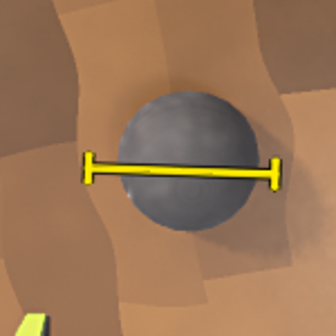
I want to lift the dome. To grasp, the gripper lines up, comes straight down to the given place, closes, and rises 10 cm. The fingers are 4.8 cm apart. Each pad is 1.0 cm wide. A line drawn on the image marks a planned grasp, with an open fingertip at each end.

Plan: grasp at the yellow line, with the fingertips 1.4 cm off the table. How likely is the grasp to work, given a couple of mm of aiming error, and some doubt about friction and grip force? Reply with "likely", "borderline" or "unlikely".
unlikely
